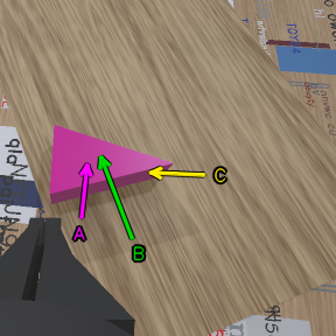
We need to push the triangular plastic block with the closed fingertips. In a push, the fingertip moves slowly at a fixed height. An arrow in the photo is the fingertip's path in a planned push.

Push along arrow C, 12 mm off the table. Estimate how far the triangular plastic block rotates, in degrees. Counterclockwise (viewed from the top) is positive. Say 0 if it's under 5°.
0
